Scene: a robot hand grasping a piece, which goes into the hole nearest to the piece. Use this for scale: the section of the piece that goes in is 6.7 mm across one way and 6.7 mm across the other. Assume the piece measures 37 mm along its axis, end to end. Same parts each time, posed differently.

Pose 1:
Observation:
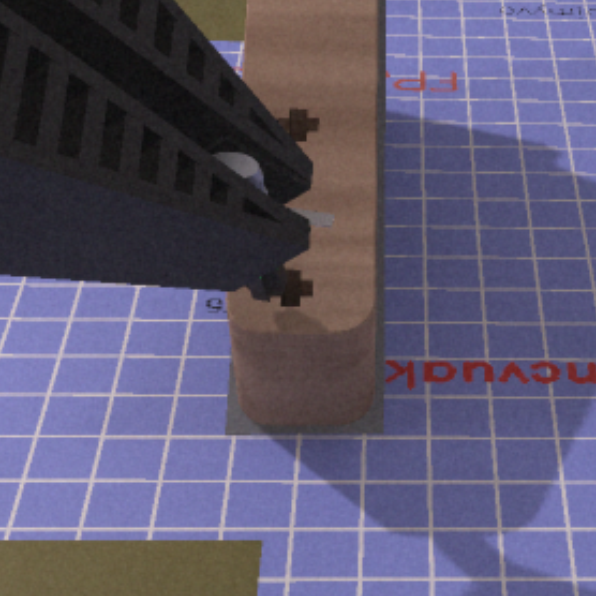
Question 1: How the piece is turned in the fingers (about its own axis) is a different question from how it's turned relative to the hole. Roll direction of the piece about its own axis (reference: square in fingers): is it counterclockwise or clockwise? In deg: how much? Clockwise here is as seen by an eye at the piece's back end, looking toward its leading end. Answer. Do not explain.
Clockwise, 13°

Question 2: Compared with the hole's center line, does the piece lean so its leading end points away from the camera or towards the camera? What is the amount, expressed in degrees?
Away, 2°

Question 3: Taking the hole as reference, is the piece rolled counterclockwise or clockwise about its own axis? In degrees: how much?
Clockwise, 13°

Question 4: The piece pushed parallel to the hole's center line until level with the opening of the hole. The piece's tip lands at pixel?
[269, 300]

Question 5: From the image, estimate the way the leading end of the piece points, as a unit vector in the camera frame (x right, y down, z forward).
[0.03, 0.56, 0.83]

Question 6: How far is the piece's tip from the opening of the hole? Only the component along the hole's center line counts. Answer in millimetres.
2.8 mm

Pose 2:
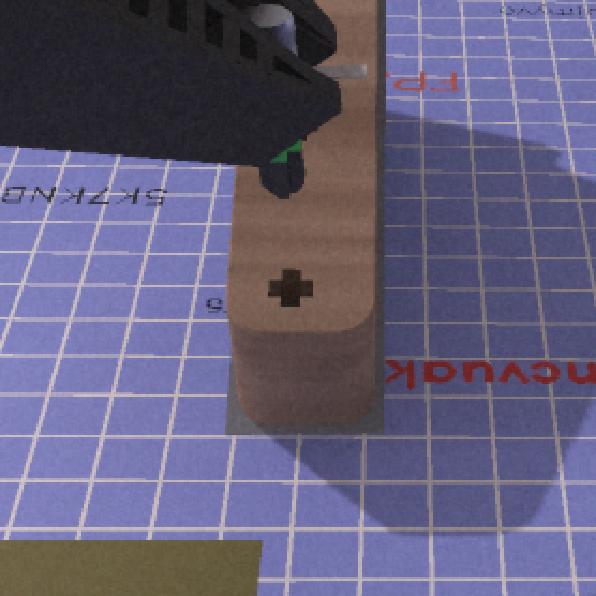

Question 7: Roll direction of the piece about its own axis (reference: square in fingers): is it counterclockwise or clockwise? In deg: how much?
Clockwise, 4°

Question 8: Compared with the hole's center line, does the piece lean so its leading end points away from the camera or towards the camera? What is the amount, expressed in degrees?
Towards, 5°

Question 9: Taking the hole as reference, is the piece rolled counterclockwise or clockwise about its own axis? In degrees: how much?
0°

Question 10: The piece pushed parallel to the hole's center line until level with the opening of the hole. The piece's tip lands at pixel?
[290, 278]

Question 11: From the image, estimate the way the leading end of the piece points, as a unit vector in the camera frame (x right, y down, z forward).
[-0.01, 0.66, 0.75]

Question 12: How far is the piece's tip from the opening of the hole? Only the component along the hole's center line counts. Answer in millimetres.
25.7 mm

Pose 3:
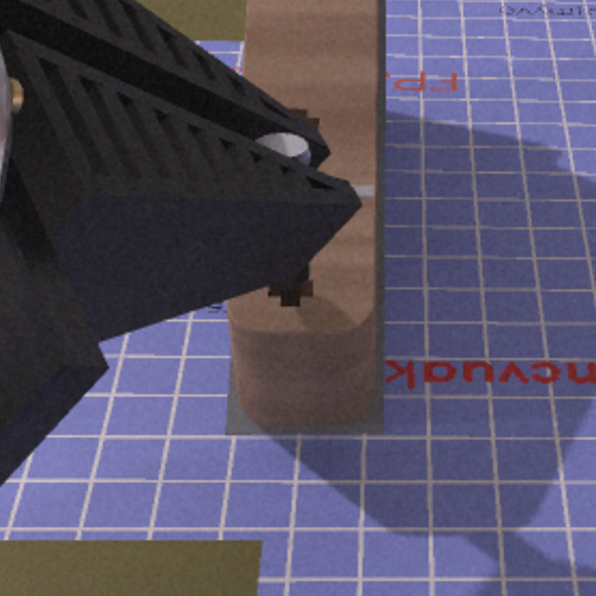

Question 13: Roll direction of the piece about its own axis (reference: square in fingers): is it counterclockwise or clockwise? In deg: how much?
Clockwise, 27°

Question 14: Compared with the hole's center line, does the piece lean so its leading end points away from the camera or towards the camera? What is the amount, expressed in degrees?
0°

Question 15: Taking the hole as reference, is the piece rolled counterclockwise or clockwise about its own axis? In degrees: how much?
0°

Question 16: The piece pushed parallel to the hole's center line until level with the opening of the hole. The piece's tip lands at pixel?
[290, 288]

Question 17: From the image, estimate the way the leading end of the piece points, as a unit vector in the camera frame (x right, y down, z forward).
[-0.06, 0.59, 0.80]

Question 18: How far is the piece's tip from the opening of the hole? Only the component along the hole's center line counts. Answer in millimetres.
2.3 mm

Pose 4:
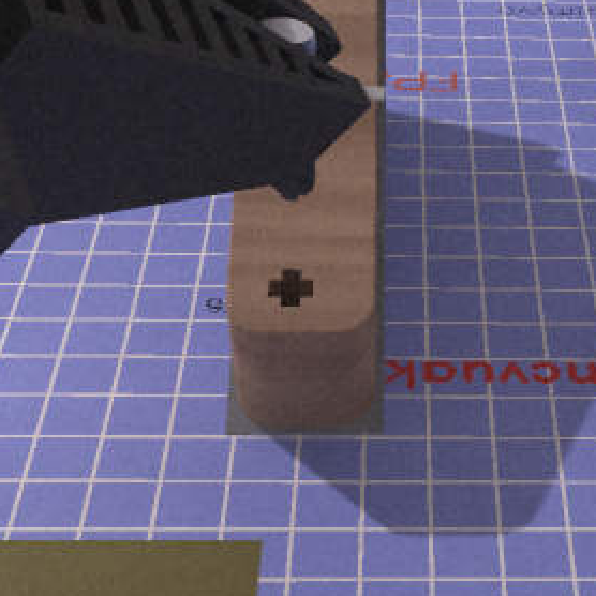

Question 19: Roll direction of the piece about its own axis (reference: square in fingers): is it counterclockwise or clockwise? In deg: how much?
Clockwise, 28°

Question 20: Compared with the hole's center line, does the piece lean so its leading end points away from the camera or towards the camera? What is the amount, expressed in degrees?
0°

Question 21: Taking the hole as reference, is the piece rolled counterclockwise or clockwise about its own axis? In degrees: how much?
Clockwise, 6°

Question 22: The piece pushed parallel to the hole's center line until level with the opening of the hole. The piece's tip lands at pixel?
[299, 286]

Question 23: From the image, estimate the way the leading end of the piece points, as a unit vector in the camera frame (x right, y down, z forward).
[-0.06, 0.59, 0.80]

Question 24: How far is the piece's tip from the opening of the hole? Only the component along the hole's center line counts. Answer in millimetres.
27.6 mm

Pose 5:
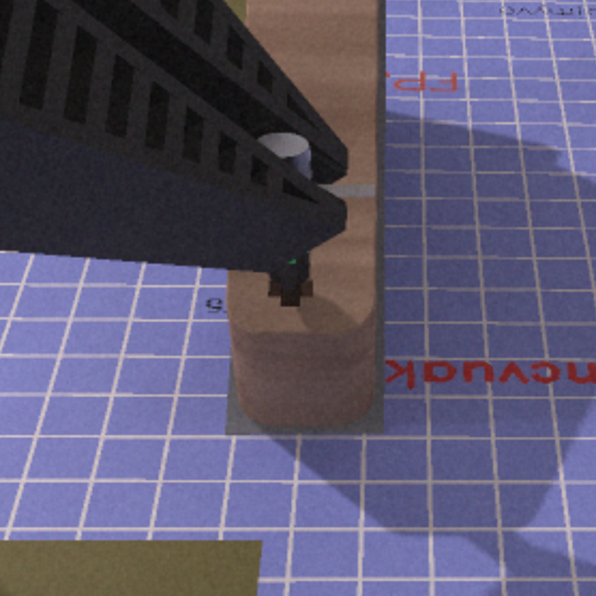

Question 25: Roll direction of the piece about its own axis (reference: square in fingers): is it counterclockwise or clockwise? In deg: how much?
0°

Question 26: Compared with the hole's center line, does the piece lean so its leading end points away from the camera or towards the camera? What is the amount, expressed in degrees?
0°

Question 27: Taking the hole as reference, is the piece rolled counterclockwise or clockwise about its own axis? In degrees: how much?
0°

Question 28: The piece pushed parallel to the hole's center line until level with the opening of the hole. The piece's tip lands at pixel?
[290, 288]

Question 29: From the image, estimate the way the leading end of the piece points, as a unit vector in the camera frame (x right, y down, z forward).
[-0.06, 0.59, 0.80]

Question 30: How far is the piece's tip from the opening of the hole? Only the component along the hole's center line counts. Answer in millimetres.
2.4 mm

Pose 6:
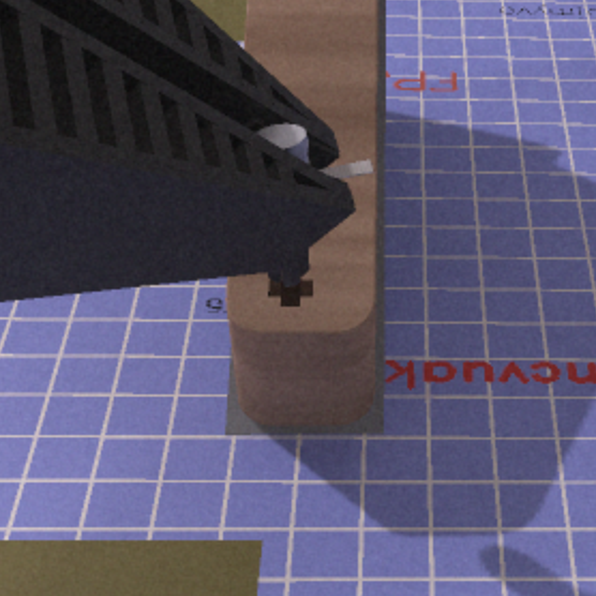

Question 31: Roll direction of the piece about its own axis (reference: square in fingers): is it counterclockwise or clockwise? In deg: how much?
Counterclockwise, 1°

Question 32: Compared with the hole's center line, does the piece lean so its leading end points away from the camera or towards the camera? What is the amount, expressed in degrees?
0°

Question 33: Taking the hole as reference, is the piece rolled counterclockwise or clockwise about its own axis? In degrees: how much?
Counterclockwise, 15°

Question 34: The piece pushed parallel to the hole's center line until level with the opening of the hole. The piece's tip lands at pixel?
[289, 304]

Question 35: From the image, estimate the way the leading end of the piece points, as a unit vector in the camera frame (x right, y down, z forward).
[-0.06, 0.59, 0.80]

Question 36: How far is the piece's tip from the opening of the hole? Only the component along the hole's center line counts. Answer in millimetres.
8.5 mm

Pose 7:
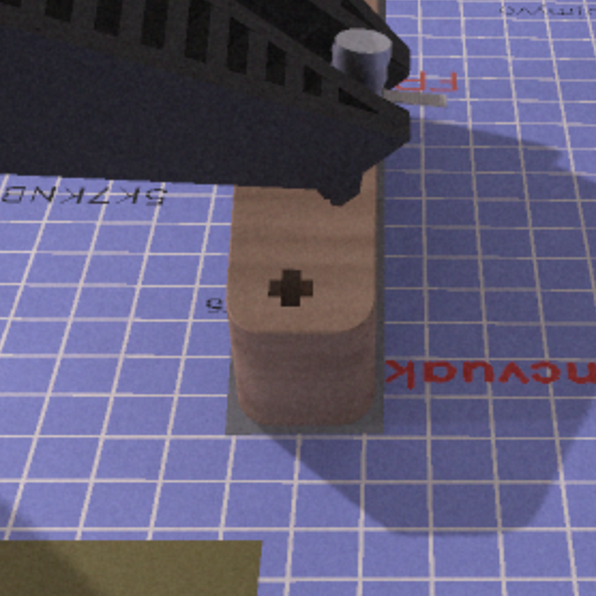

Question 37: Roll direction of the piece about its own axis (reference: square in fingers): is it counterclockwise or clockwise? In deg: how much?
0°

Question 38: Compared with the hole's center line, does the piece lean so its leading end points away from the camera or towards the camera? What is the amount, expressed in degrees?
Towards, 1°

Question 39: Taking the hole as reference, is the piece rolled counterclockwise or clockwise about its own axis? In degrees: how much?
0°

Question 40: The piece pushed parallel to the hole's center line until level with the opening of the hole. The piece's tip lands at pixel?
[338, 260]

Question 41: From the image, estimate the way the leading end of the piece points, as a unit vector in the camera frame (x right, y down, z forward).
[-0.18, 0.61, 0.77]

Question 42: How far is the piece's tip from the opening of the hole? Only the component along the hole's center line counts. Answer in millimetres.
18.7 mm

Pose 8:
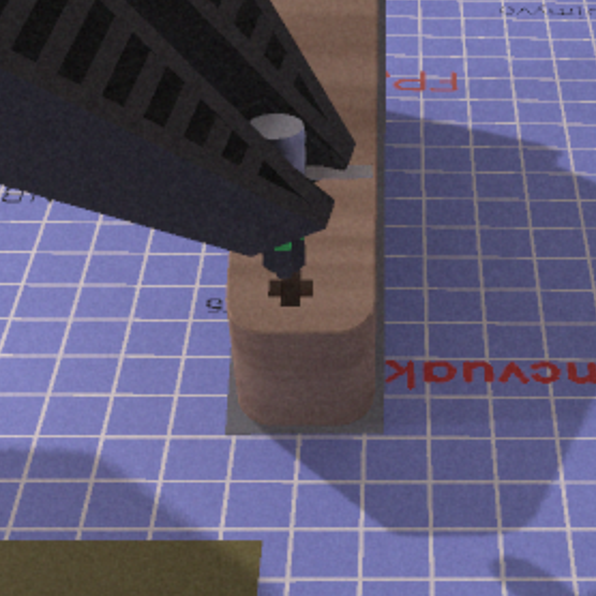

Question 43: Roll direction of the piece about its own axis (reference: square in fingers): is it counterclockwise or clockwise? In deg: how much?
Counterclockwise, 18°

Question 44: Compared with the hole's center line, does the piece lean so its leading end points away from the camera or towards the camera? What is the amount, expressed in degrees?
0°

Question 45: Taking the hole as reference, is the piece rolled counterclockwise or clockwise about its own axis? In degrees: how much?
Counterclockwise, 3°

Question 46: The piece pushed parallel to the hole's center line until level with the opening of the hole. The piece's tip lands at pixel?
[287, 305]

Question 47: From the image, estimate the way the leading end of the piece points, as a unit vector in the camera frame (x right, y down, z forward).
[-0.06, 0.59, 0.80]

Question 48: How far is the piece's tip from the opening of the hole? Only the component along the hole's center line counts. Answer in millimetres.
11.2 mm
